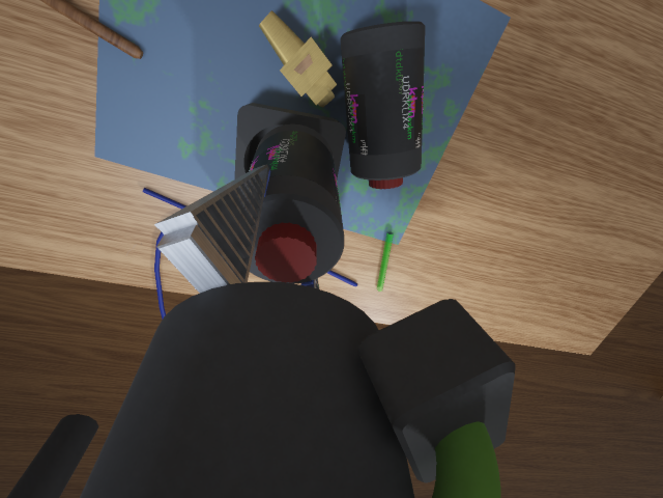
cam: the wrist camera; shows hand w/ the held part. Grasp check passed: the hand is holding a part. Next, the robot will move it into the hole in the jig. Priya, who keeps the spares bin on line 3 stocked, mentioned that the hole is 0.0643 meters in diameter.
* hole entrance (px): (283, 166)
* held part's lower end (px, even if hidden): (295, 163)
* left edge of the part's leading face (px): (258, 163)
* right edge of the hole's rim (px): (321, 165)
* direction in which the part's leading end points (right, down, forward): [-0.05, -0.64, 0.77]
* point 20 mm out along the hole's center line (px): (282, 172)
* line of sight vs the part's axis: 24°
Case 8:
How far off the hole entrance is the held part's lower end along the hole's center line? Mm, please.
Unclear when looking along the axis: probably 0 to 20 mm. A side view would settle it.
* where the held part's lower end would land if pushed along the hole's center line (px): (295, 159)
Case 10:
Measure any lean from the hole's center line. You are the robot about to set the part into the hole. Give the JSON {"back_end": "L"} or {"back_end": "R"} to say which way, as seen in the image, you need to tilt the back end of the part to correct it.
{"back_end": "R"}
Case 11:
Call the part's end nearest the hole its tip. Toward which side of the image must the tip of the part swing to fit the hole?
Left
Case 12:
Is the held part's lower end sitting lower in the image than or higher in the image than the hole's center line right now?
higher
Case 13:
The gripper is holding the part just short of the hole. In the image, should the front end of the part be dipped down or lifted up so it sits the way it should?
down
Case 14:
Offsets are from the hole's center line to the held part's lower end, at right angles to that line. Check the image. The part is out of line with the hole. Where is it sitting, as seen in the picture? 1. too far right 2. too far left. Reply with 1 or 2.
1
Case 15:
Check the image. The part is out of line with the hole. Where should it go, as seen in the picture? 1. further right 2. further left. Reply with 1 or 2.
2
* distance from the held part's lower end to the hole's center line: 11.0 mm
